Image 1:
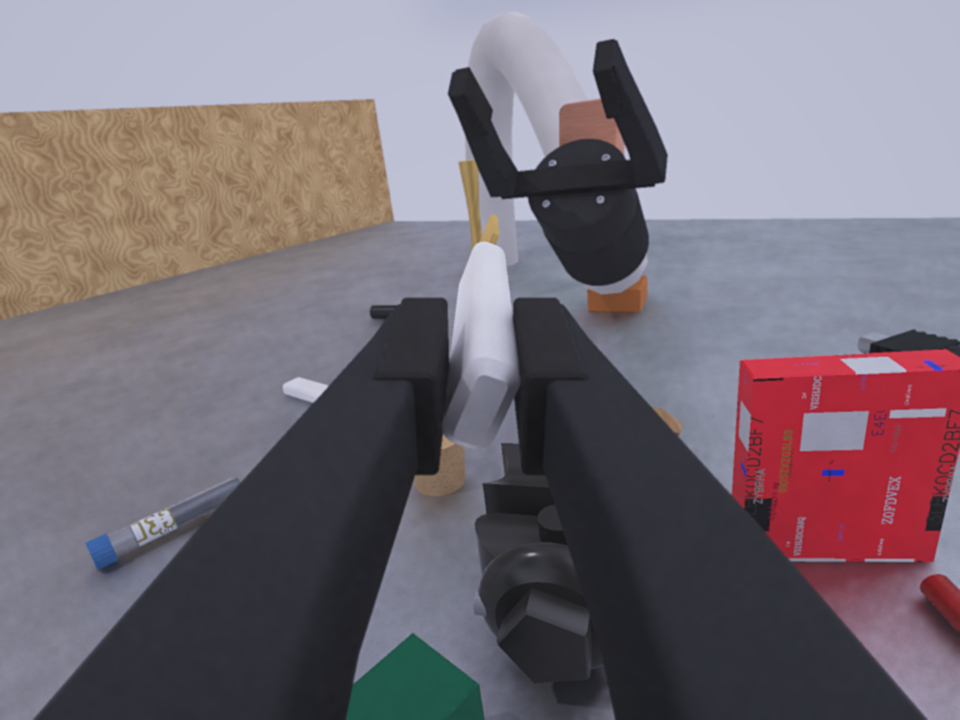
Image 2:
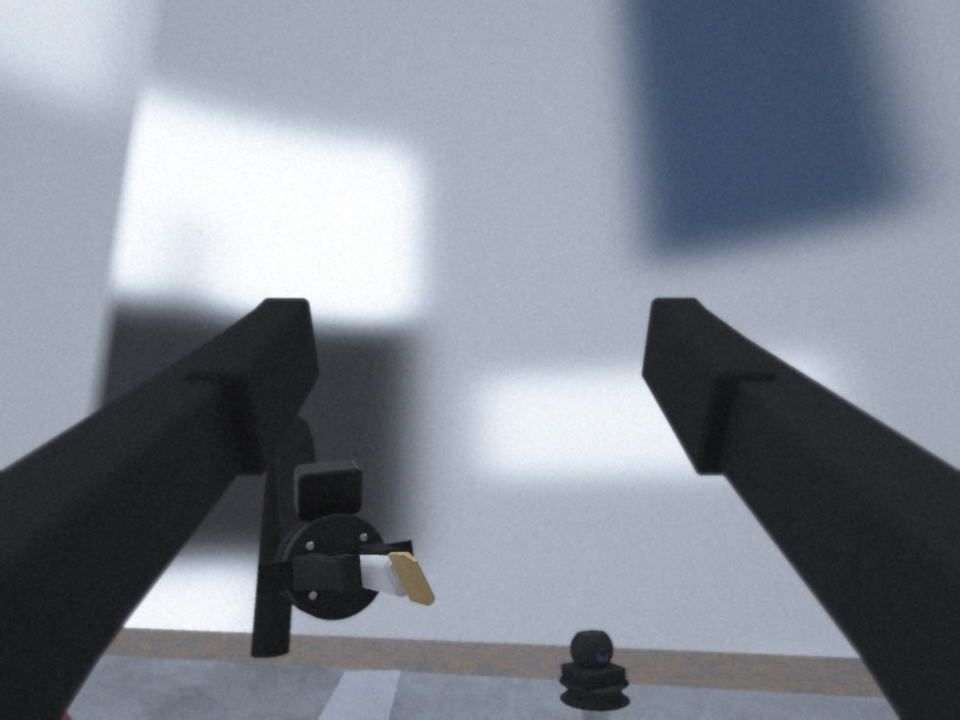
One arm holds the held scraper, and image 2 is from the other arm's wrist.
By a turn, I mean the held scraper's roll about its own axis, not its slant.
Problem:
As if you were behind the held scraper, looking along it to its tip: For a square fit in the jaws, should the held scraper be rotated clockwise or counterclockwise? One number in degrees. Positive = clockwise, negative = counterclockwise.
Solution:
-21
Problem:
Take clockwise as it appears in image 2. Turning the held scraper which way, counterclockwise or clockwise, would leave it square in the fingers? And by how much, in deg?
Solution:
21° clockwise
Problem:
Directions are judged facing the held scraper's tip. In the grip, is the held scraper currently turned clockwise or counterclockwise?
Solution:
counterclockwise
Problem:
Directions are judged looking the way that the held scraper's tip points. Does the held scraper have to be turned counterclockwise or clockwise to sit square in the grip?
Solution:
counterclockwise
